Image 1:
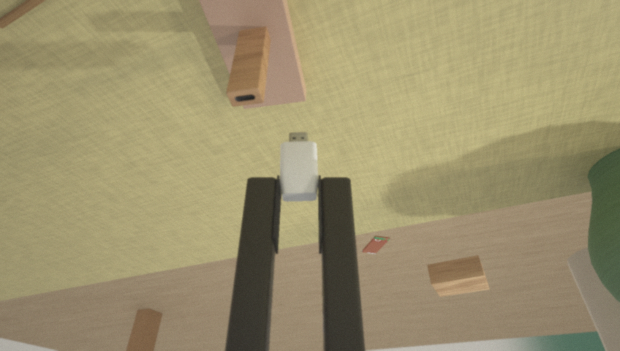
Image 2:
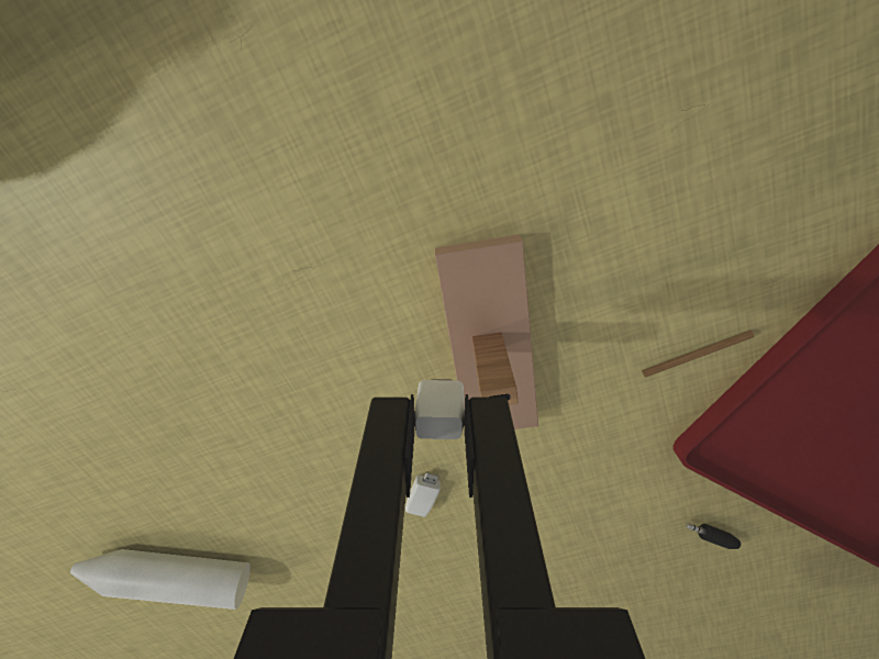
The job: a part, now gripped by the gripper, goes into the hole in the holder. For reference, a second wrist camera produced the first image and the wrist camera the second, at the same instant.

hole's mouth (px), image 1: (245, 98)
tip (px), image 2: (441, 381)
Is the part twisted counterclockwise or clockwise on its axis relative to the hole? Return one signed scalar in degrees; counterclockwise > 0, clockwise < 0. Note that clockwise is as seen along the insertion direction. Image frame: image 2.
-9
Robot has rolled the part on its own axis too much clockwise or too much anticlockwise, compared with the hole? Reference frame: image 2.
clockwise
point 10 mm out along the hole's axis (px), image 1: (242, 114)
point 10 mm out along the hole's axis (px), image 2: (502, 414)
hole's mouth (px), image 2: (499, 398)
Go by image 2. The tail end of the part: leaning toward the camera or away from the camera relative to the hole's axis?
toward
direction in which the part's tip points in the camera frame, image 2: [0.03, -0.33, 0.94]
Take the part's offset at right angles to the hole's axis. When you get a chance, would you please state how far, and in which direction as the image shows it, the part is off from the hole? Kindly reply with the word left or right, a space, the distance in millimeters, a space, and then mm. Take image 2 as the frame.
left 20.5 mm
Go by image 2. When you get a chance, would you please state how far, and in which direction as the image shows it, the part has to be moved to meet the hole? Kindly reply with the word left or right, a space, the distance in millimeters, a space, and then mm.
right 20.5 mm
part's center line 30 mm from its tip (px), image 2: (438, 426)
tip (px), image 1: (298, 133)
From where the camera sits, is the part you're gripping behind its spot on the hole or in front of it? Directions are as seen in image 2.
In front
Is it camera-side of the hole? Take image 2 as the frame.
Yes.
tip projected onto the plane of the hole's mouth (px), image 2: (441, 369)
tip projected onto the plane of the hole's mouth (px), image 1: (298, 120)
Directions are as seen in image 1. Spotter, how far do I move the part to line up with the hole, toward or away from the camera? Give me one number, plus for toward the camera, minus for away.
+9.4 mm
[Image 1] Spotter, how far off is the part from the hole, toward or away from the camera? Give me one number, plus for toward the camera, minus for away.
-9.4 mm
